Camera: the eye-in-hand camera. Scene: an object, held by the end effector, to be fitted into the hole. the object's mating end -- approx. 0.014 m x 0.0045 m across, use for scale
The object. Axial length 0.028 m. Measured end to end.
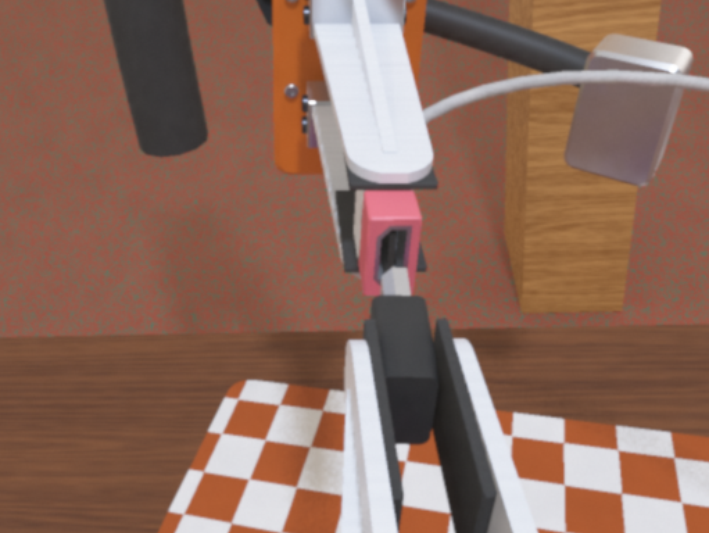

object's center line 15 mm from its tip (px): (398, 352)
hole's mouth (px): (391, 258)

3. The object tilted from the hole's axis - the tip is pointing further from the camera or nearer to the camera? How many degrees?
1 degree further
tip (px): (391, 295)
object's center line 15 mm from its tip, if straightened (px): (402, 352)
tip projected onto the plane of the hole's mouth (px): (384, 258)
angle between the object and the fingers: 3 degrees
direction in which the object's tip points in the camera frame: [0.01, -0.54, 0.84]

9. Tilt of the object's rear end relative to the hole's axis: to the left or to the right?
left
